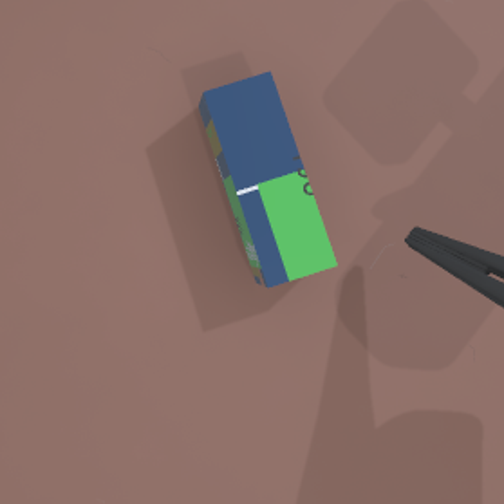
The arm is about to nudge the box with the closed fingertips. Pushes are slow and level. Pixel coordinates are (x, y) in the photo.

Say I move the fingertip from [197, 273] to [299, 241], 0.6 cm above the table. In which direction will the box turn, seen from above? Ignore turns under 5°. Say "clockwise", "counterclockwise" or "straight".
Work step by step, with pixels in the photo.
In the photo, it goes mostly right.
The center of mass is at [263, 180]. Projected to the push's height, it's at [259, 182].
The push's line passes below the center of mass.
Pushing right, below the center of mass, turns it counterclockwise.
Answer: counterclockwise
